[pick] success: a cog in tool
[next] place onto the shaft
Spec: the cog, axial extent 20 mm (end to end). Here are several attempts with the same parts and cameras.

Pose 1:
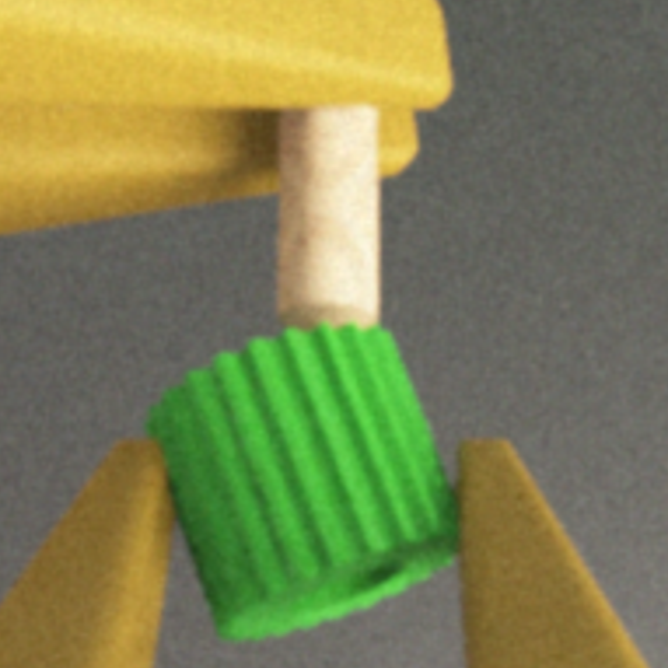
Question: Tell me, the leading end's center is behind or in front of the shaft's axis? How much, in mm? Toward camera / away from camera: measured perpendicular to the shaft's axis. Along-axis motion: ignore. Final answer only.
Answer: 1 mm in front

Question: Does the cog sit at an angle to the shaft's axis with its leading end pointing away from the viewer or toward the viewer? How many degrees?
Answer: 4 degrees away

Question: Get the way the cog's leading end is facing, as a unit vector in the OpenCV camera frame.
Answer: [-0.36, -0.90, 0.25]

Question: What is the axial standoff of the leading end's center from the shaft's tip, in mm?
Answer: 7

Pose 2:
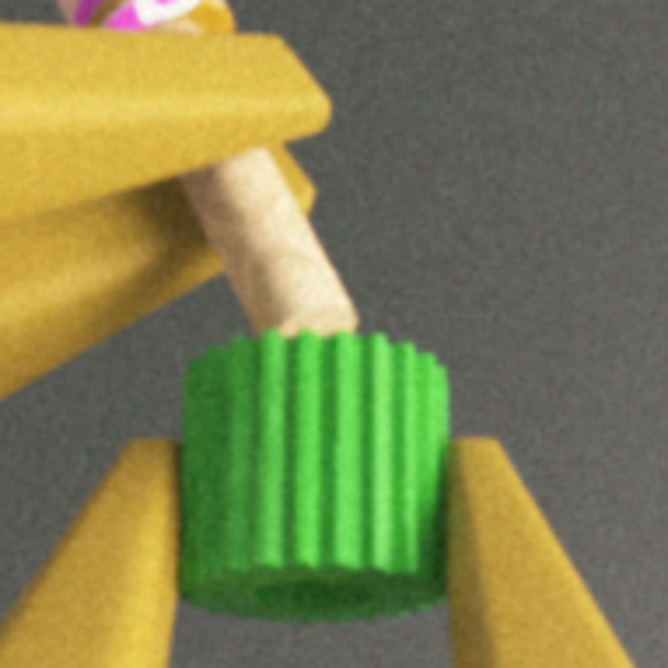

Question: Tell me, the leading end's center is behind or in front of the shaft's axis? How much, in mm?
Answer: 4 mm in front

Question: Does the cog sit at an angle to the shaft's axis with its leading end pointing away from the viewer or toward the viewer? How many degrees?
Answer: 4 degrees toward

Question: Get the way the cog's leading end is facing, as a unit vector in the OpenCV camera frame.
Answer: [-0.01, -0.95, 0.31]

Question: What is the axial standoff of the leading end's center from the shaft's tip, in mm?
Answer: 6

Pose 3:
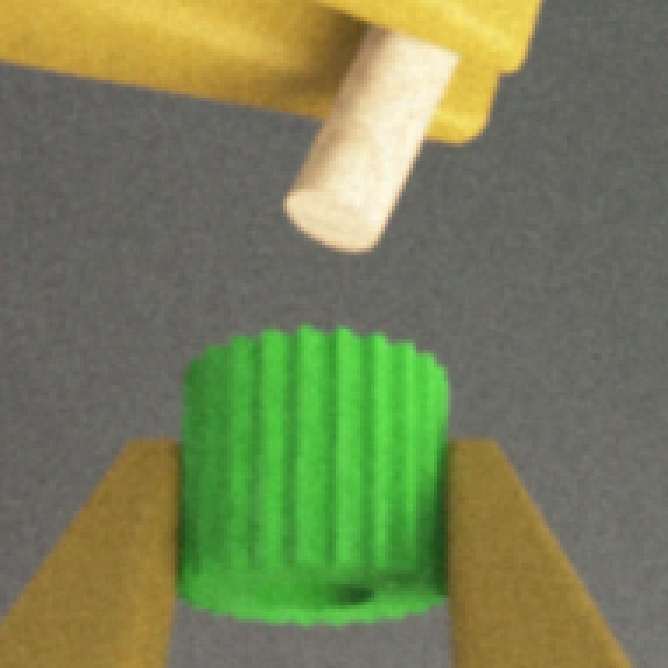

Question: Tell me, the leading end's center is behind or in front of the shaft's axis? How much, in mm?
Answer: 2 mm in front

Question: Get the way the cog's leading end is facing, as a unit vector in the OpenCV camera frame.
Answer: [-0.01, -0.95, 0.31]

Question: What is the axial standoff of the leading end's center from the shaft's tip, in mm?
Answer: 16

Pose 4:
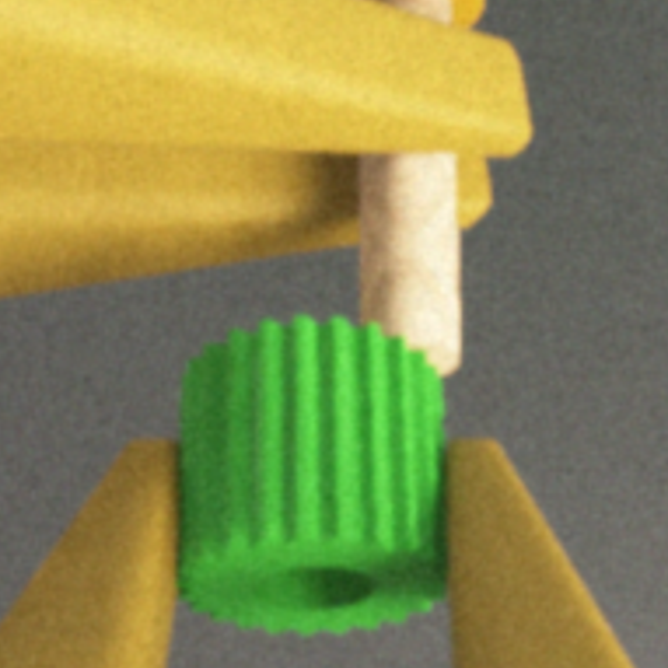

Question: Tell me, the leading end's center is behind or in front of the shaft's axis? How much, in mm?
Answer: 1 mm in front

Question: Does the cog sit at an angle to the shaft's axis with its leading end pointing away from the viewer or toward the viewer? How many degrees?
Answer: 7 degrees away

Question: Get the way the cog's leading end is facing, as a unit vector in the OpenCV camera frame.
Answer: [-0.04, -0.90, 0.43]

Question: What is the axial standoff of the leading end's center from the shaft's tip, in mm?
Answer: 3

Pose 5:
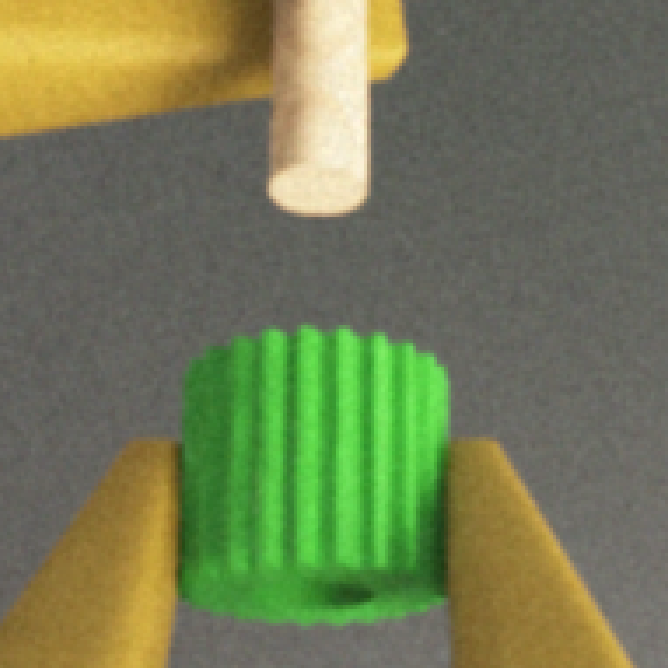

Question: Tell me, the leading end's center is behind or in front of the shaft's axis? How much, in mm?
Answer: 0 mm

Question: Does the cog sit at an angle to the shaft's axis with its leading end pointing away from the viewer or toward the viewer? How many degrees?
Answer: 0 degrees

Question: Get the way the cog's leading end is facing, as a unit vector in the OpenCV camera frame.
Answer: [-0.01, -0.95, 0.31]

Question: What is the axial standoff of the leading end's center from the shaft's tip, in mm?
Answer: 19

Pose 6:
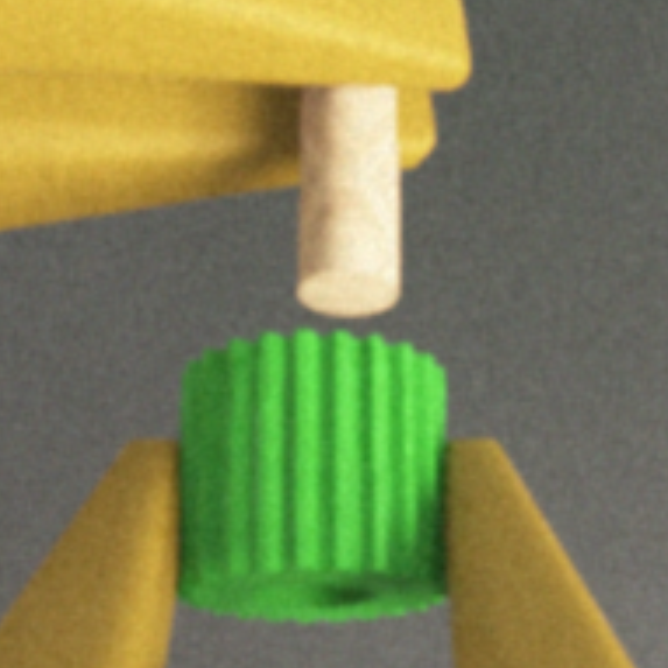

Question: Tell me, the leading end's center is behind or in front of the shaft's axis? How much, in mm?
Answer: 0 mm

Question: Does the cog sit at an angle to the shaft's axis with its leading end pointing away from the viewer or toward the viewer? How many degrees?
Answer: 2 degrees toward

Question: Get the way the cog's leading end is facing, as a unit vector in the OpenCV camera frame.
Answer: [-0.02, -0.96, 0.29]

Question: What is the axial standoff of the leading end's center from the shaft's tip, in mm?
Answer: 8

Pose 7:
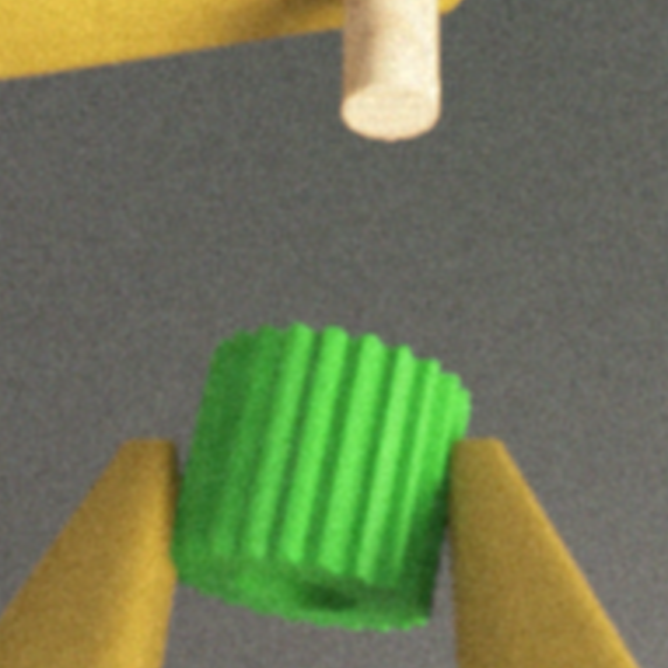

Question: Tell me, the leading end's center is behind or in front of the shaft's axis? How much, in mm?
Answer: 1 mm in front

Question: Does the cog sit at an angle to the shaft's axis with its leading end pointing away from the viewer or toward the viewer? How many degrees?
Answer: 0 degrees

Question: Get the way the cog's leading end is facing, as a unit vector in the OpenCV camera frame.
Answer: [0.18, -0.93, 0.32]

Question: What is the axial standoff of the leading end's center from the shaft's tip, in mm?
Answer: 28

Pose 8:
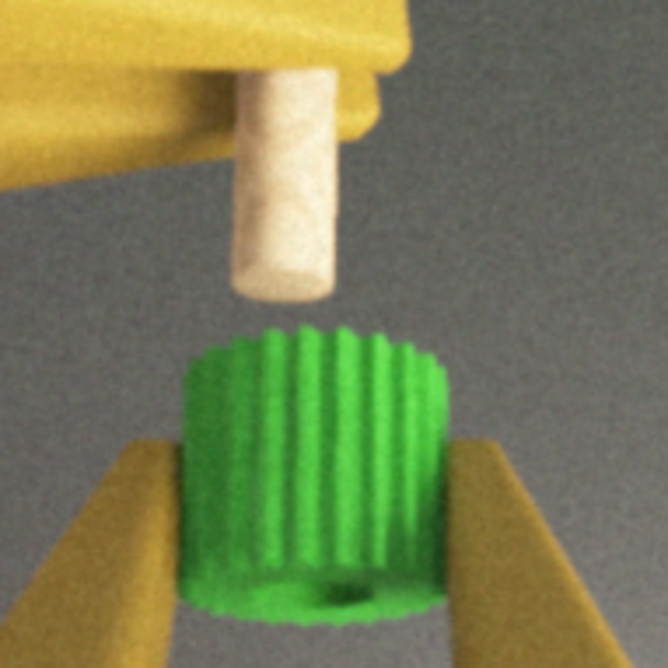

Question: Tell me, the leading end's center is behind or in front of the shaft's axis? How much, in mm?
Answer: 0 mm

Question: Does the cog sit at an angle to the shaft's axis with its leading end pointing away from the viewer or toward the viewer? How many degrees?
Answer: 7 degrees away

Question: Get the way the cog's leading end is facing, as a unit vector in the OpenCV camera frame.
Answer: [-0.01, -0.95, 0.31]

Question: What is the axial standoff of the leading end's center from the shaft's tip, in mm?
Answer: 9
